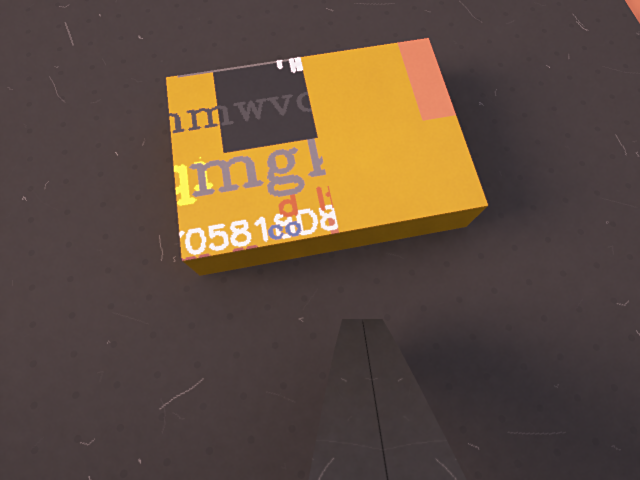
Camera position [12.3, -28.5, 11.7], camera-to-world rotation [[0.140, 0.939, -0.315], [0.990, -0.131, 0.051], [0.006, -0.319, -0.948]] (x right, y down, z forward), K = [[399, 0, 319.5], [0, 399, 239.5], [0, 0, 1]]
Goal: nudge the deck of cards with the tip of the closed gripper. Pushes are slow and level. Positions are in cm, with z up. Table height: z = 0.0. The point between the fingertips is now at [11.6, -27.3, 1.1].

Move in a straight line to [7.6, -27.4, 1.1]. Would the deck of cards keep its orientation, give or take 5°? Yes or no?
Yes

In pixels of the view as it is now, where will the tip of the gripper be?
[331, 202]

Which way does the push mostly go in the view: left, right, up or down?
up

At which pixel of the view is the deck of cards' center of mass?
[318, 152]
